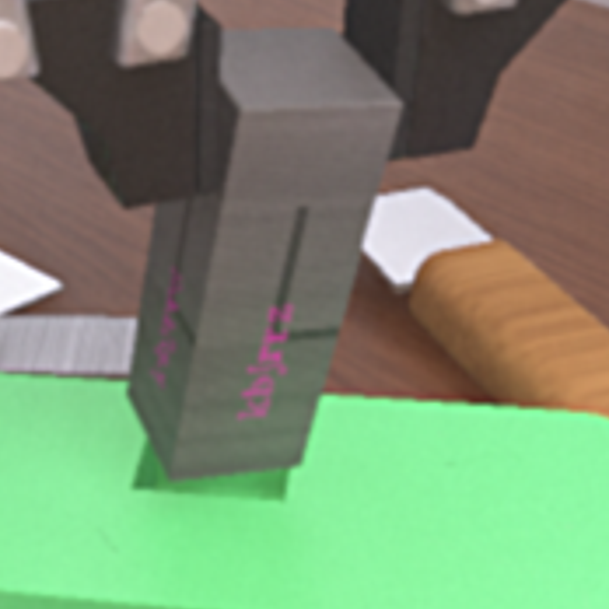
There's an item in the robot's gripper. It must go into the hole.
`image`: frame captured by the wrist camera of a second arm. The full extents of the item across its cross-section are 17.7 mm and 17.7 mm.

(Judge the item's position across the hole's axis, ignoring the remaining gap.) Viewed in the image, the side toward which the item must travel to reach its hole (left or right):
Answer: Right

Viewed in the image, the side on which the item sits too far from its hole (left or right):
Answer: Left
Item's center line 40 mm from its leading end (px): (274, 136)
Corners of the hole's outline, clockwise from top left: (155, 406), (299, 416), (284, 501), (130, 489)
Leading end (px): (211, 431)
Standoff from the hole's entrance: 7 mm
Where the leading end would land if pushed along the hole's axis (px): (210, 476)

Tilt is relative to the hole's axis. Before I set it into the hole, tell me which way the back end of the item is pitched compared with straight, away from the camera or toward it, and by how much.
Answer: Toward the camera by 4°

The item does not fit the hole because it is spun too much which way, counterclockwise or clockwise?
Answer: counterclockwise

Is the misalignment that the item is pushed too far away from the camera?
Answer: No
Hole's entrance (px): (217, 451)
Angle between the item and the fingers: 10 degrees
